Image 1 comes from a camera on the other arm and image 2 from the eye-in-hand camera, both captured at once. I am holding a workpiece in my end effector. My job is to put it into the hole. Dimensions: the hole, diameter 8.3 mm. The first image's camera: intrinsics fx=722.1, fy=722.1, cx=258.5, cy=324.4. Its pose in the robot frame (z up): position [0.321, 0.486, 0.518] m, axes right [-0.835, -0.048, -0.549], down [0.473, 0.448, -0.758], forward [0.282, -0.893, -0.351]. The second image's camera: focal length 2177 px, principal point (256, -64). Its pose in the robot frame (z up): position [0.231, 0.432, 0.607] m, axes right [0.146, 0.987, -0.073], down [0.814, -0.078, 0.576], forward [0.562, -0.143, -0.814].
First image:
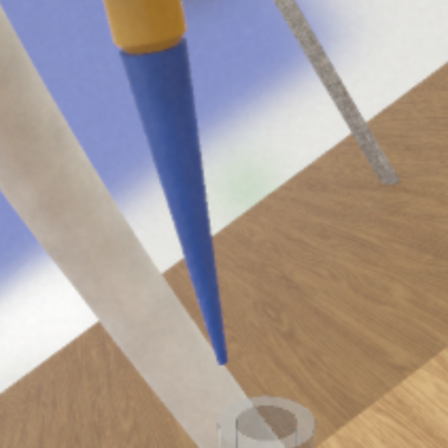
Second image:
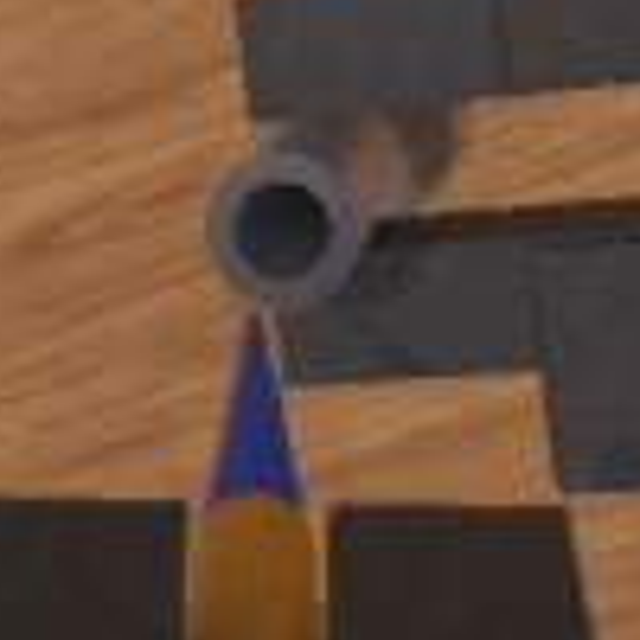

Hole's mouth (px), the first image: (266, 422)
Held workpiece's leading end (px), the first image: (222, 361)
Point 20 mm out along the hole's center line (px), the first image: (267, 284)
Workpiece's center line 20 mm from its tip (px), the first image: (192, 224)
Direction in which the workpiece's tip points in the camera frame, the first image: [0.15, 0.82, 0.55]
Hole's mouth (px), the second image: (281, 231)
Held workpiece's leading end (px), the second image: (254, 322)
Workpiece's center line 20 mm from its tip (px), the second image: (254, 419)
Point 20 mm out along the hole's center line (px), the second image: (246, 276)
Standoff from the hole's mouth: 8.2 mm
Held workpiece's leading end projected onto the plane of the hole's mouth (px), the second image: (269, 301)
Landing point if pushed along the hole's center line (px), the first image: (224, 414)
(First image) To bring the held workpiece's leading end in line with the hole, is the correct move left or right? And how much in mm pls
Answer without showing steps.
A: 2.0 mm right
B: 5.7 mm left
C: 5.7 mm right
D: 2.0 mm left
C
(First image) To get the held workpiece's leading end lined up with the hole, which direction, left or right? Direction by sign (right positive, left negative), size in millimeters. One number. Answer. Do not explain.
5.7
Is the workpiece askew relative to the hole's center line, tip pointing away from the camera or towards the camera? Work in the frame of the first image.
Away
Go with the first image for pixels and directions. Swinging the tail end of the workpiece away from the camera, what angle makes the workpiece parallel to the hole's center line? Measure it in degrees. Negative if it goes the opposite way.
7
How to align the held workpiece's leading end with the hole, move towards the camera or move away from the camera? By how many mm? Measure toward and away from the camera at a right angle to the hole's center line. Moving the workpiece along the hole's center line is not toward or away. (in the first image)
2.0 mm towards
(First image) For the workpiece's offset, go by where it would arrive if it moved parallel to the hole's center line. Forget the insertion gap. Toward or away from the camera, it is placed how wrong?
Too far away from the camera
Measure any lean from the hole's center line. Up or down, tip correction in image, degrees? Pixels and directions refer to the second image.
Down 8°
